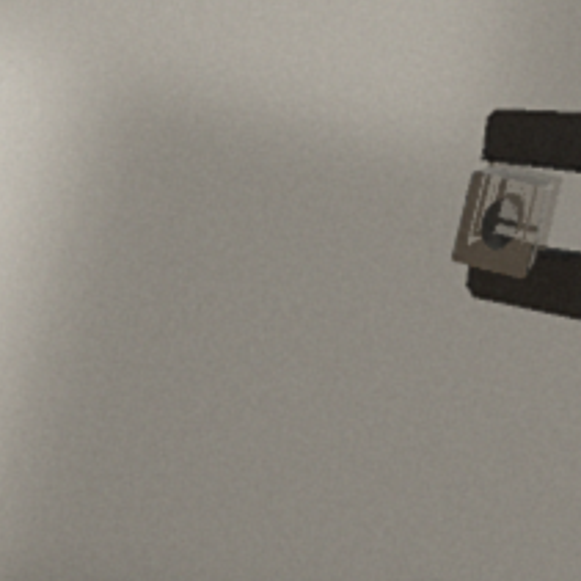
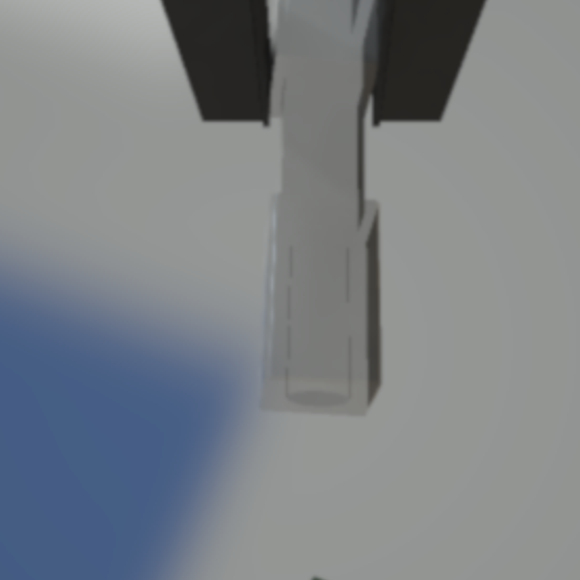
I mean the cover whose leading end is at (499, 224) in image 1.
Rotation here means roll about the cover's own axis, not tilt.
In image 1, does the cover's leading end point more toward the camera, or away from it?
toward
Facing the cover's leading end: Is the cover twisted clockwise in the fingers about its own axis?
yes
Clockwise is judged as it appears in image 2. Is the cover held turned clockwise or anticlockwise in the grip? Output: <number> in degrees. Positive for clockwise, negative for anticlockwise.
7
